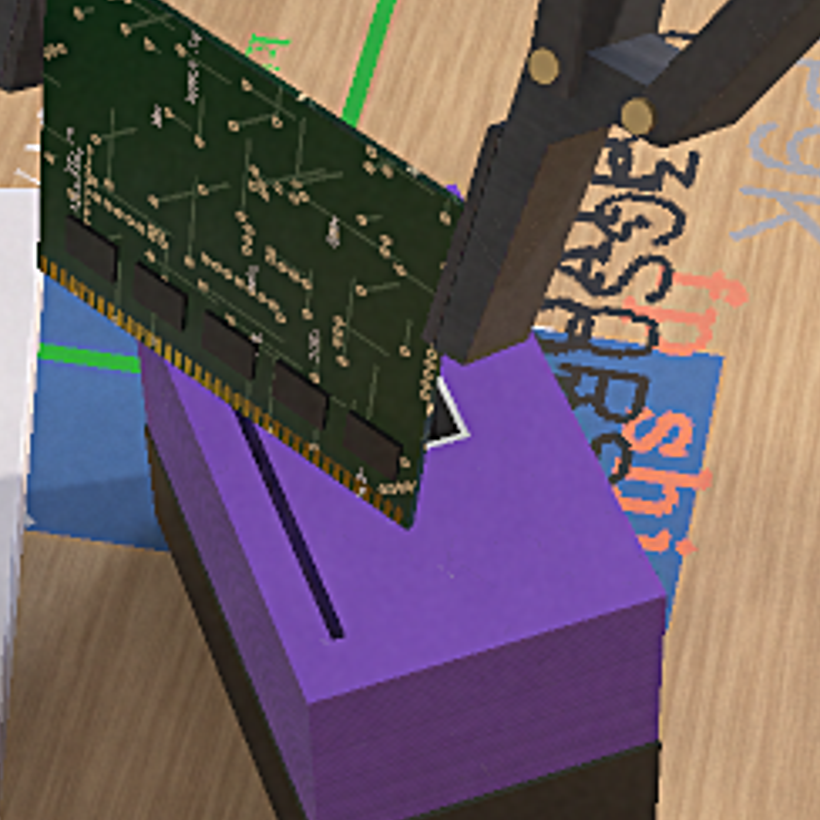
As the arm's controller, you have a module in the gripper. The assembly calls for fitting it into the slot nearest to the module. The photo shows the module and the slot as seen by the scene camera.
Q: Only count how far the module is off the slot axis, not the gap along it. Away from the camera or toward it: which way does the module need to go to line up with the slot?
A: away
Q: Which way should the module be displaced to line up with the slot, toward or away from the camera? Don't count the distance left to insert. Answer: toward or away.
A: away
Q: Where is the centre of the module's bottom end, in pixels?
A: (220, 394)
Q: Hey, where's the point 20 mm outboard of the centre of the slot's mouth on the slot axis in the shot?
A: (254, 377)
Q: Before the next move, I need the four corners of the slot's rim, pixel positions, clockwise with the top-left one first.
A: (186, 300), (199, 296), (344, 631), (329, 636)
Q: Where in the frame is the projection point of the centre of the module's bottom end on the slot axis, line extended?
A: (253, 365)
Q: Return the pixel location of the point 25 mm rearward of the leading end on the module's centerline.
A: (231, 284)
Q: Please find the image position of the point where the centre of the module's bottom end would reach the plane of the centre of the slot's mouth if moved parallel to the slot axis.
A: (230, 487)
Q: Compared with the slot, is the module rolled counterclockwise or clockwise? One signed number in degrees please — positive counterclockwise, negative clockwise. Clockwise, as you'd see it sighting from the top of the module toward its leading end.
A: 31
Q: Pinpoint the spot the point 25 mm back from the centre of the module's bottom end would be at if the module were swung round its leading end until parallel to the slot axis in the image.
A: (209, 284)
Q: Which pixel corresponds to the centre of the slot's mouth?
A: (261, 459)
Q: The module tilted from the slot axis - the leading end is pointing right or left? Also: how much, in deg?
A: 7 deg left
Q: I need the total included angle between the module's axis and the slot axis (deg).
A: 7
